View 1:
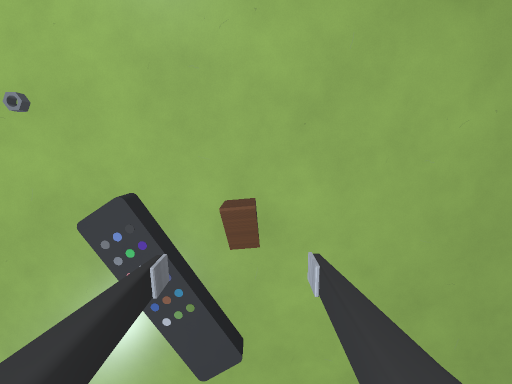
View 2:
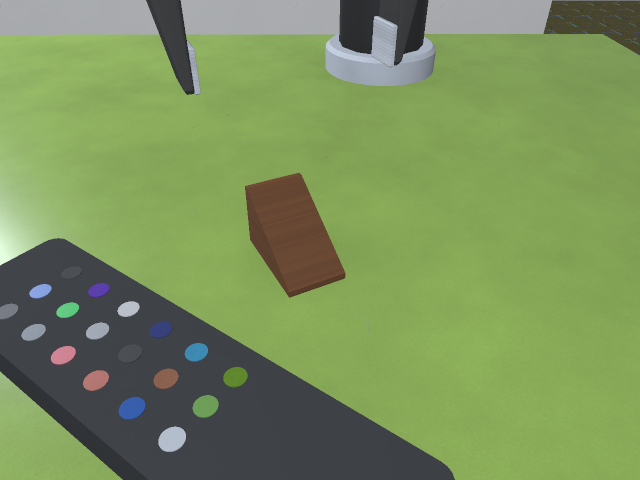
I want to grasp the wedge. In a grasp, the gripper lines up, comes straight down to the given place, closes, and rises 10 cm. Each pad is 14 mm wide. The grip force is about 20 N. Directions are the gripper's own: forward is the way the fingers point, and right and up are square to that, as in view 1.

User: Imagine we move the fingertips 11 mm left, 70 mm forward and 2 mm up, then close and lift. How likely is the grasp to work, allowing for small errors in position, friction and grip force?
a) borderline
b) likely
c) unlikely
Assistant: b

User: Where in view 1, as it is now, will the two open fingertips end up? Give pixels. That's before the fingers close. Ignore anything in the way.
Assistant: [189, 221] and [274, 220]
